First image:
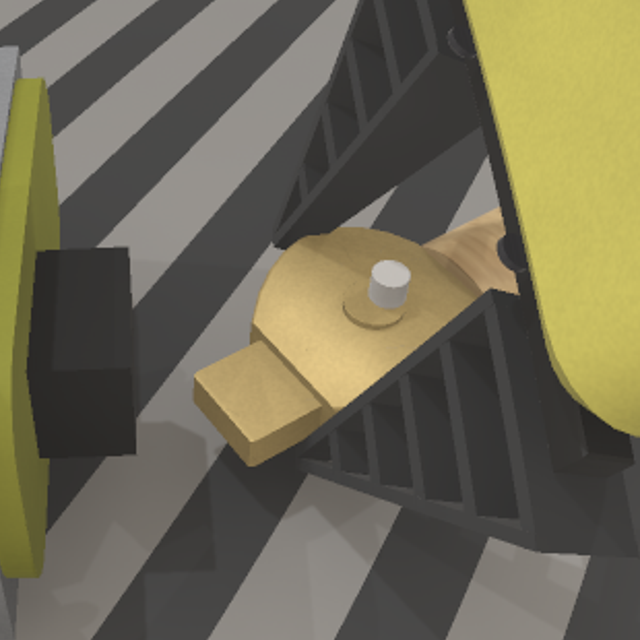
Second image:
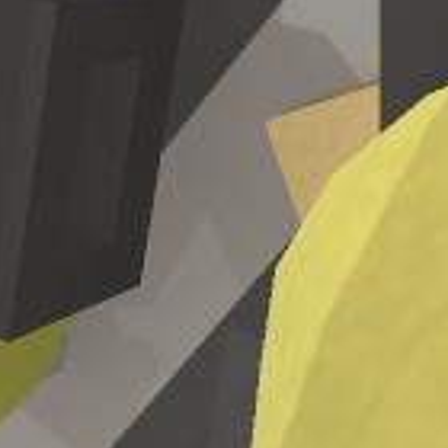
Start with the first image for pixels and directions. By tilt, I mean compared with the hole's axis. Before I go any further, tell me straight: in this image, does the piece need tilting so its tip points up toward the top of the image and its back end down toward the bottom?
Yes
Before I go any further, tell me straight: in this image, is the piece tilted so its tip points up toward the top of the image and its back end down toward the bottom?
No
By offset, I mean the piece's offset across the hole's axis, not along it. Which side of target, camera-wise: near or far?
Far.
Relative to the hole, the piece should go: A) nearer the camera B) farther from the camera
A
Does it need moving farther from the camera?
No.
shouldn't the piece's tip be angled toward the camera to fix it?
no
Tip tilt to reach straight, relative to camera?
21° away from the camera.
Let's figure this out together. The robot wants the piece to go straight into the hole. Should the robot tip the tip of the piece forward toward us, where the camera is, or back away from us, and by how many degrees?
Back away from us, 21 degrees.
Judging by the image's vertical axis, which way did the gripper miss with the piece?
Down
